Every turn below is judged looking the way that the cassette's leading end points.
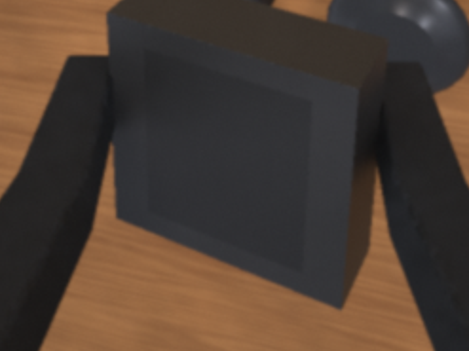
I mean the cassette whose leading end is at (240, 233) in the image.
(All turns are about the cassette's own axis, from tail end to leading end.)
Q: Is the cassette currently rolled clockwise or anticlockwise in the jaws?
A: clockwise
